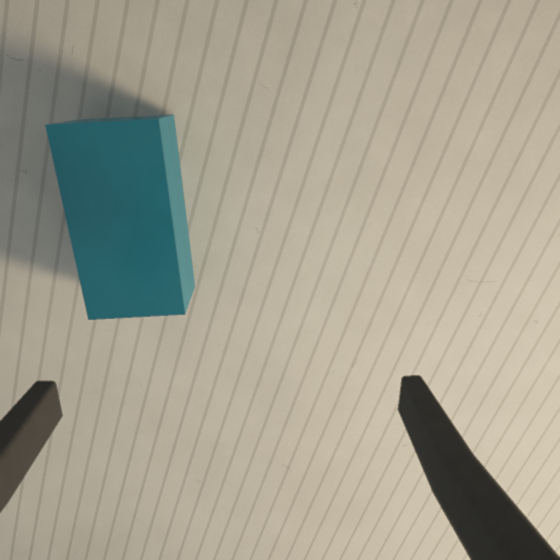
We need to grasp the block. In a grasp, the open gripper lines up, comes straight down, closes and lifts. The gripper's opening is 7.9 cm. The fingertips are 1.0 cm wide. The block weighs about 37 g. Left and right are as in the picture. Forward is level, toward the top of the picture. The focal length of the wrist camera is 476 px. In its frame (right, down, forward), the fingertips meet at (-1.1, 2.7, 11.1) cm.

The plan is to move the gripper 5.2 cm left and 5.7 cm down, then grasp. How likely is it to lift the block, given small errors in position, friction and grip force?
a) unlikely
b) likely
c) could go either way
a

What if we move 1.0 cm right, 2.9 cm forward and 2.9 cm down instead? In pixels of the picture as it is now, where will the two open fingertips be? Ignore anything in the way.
(121, 242) and (417, 240)

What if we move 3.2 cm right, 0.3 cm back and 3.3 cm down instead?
(215, 340) and (475, 337)
